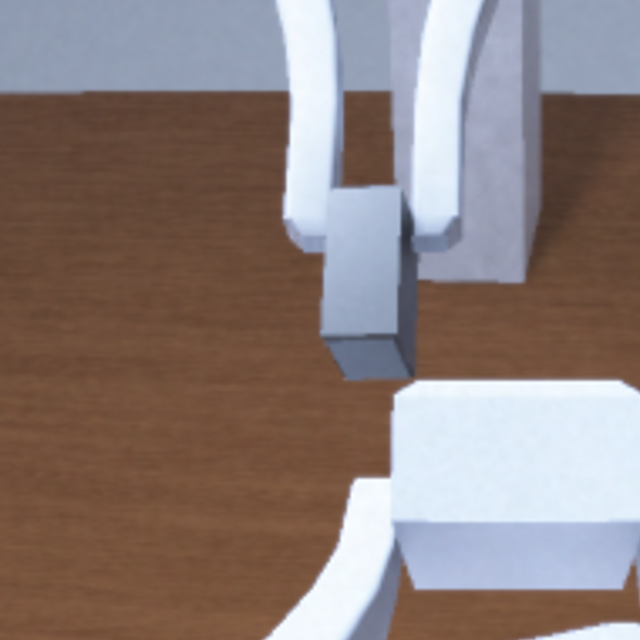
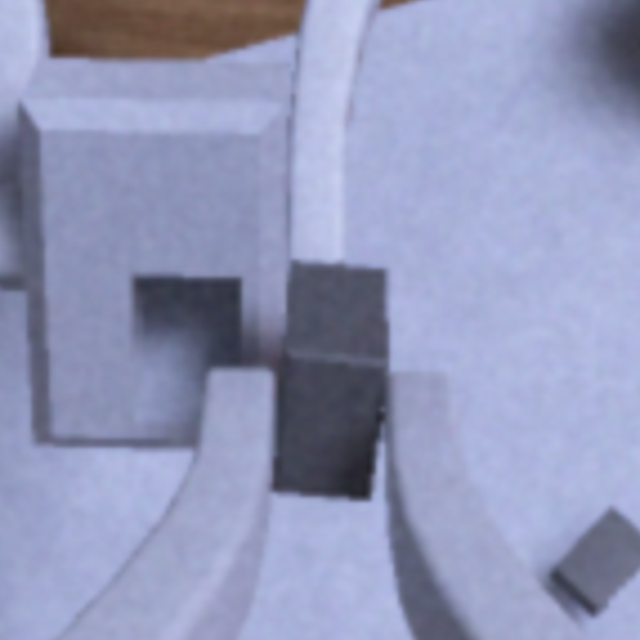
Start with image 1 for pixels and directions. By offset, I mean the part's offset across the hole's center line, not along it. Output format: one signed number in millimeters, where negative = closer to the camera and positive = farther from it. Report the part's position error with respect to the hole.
-5
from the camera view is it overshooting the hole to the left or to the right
to the left
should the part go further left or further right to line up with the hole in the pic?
further right
